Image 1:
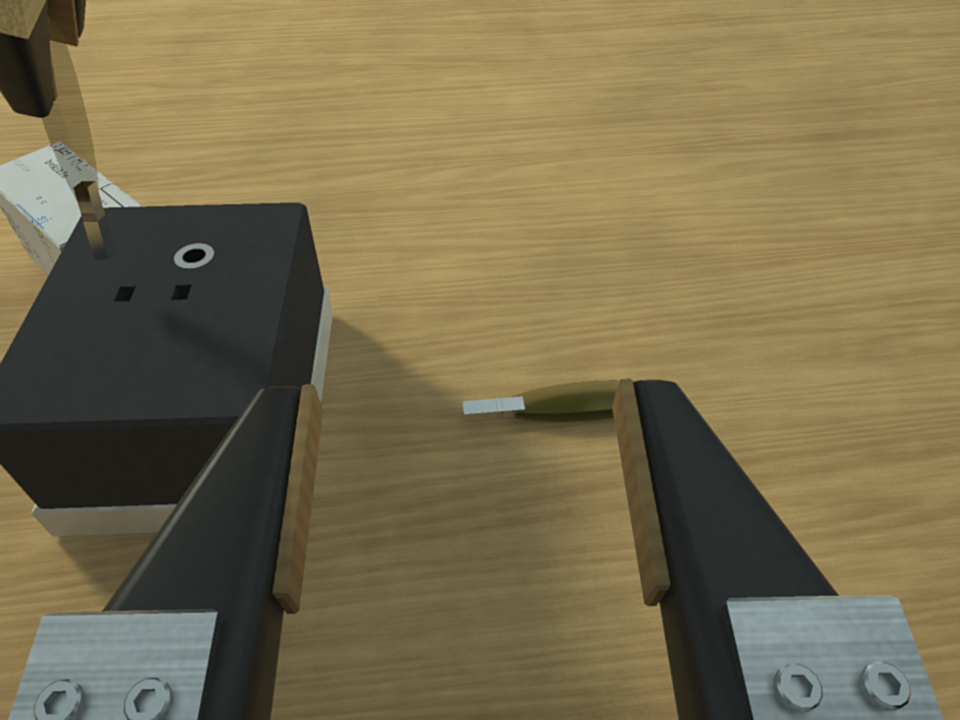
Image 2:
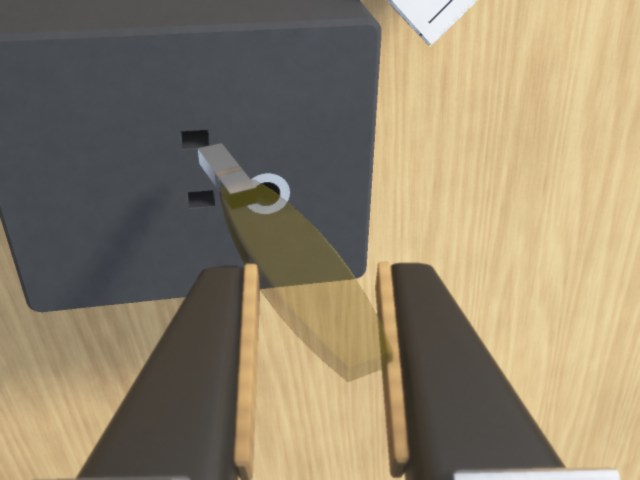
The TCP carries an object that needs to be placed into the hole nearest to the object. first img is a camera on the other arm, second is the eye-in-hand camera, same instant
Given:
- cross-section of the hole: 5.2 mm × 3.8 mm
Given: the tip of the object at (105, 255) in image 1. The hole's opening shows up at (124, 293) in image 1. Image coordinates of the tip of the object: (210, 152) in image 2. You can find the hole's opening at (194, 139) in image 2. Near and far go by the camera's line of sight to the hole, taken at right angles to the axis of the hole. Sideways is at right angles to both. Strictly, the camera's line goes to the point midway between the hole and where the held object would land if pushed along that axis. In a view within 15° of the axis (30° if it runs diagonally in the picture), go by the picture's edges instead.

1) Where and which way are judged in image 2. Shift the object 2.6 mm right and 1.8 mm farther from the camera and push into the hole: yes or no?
No. That move goes the wrong way. Swing the object's rear end 16° left, pivoting on its tip. Shift the object 2.6 mm left and 1.8 mm farther from the camera. Then guide it straight in.
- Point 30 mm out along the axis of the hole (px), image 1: (72, 188)
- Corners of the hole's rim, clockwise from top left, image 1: (120, 286), (135, 286), (129, 300), (113, 301)
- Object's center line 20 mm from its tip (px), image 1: (80, 171)
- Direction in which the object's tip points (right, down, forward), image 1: [0.00, 0.85, 0.53]
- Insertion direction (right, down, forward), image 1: [0.00, 0.67, 0.74]
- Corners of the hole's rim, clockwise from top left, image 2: (180, 131), (207, 130), (209, 147), (182, 149)
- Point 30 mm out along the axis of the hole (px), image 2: (200, 222)
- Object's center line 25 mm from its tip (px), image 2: (262, 222)
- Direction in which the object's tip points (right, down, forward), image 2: [-0.44, -0.53, 0.72]
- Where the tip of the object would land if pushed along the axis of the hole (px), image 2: (207, 130)
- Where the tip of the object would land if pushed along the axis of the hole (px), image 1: (120, 286)
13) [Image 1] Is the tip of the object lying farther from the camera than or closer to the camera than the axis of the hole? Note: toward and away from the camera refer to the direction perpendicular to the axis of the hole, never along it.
Farther
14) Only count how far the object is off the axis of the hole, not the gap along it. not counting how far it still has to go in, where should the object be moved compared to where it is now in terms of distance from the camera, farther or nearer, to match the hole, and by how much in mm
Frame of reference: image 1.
nearer, 3.2 mm
